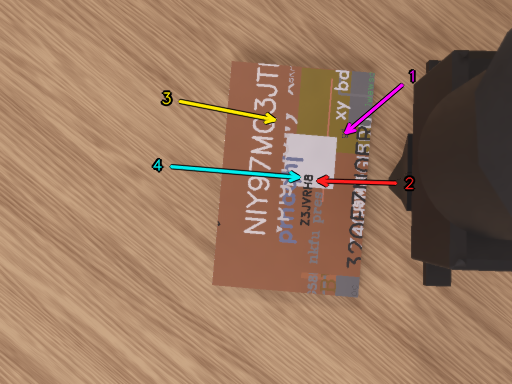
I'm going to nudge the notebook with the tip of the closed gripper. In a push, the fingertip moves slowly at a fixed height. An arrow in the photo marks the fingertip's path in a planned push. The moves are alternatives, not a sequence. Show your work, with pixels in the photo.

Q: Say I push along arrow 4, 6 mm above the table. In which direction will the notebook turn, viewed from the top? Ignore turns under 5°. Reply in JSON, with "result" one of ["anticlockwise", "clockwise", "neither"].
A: Center of mass: (293, 178)
Path: (171, 166) to (298, 177)
Looking along the push, its line passes 1 mm left of the center of mass.
That leaves almost no lever to turn it.
Answer: {"result": "neither"}

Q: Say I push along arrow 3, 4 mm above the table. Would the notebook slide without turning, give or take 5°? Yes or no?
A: Center of mass: (293, 178)
Path: (180, 101) to (274, 119)
Looking along the push, its line passes 38 mm left of the center of mass.
Pushing on the left turns it clockwise.
Answer: No
